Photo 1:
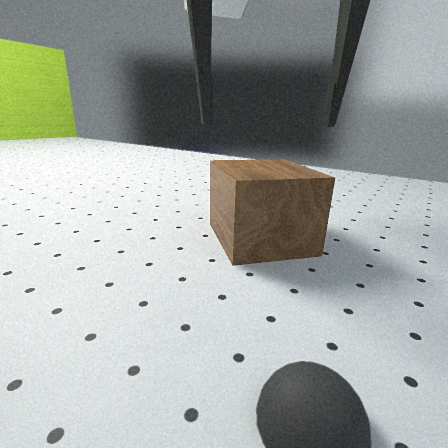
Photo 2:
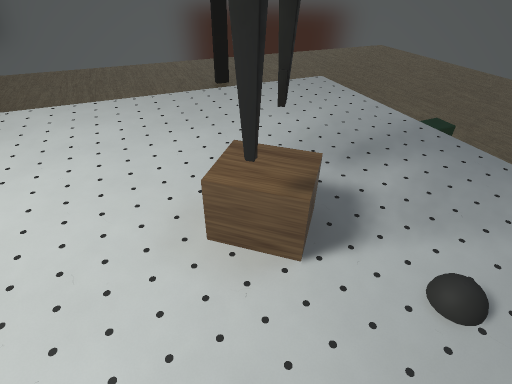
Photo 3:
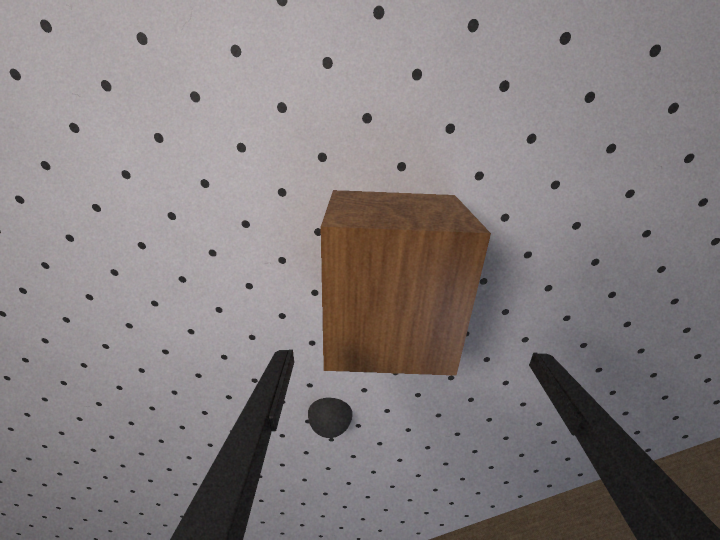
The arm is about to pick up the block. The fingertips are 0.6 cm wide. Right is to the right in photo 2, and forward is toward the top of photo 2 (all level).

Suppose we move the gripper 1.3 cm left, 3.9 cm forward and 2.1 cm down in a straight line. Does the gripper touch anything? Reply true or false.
false
